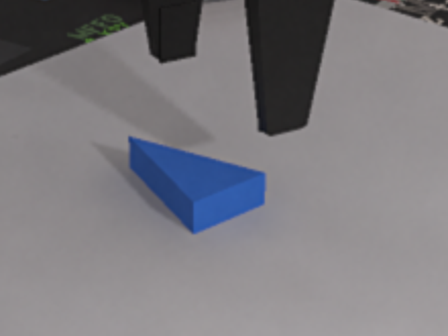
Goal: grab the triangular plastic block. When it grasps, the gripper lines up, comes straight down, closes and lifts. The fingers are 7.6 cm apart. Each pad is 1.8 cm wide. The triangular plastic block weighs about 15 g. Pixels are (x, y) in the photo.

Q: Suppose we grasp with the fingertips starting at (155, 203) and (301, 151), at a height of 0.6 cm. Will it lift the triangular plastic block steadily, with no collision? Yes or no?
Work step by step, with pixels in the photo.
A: Way in: clear.
The fingers overlap it by 0.8 cm from their tips.
Width at the pads: 3.4 cm
Once gripped, the pads press on it about 15° from head-on.
Weight: about 15 g
Center of mass: (195, 185), 0.1 cm horizontally from the middle of where it's gripped
The pads can hold that.
Answer: Yes
